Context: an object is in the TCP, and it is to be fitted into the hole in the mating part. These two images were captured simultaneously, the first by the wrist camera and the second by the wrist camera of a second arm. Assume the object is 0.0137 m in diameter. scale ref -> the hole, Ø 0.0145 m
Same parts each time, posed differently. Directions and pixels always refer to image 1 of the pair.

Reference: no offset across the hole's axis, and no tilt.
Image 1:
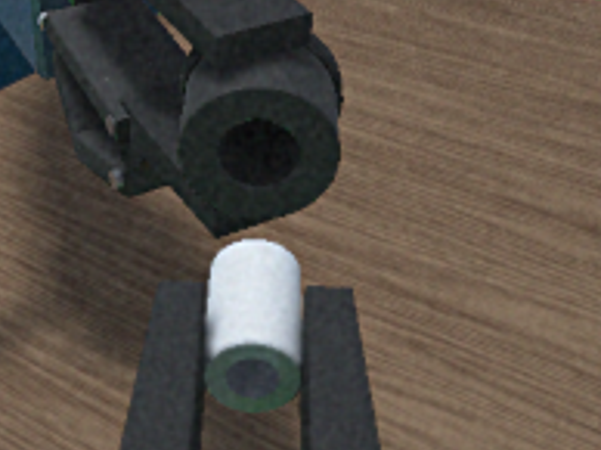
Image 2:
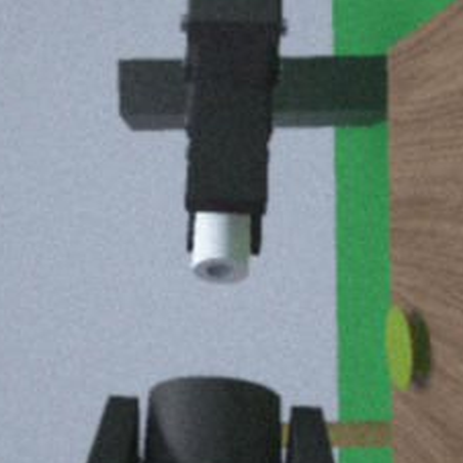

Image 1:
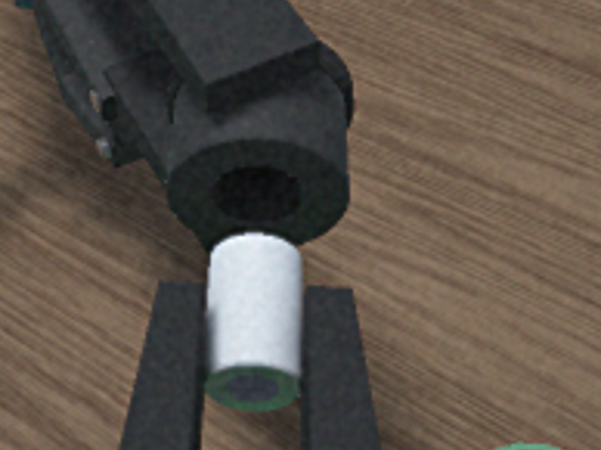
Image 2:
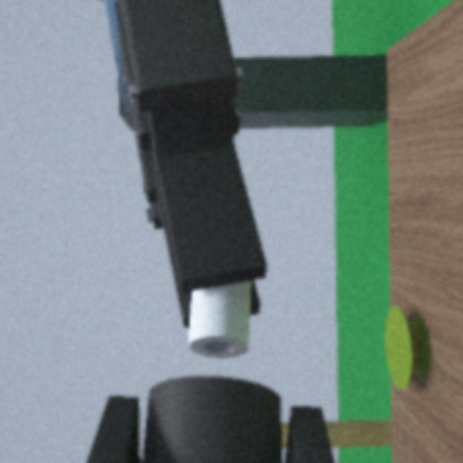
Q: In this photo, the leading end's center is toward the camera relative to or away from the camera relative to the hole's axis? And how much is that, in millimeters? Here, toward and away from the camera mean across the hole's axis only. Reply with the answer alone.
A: 0 mm
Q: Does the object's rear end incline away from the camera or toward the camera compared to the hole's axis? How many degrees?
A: 0.1 degrees away
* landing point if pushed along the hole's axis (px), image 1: (257, 199)
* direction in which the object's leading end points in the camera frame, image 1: [0.04, -0.68, 0.73]
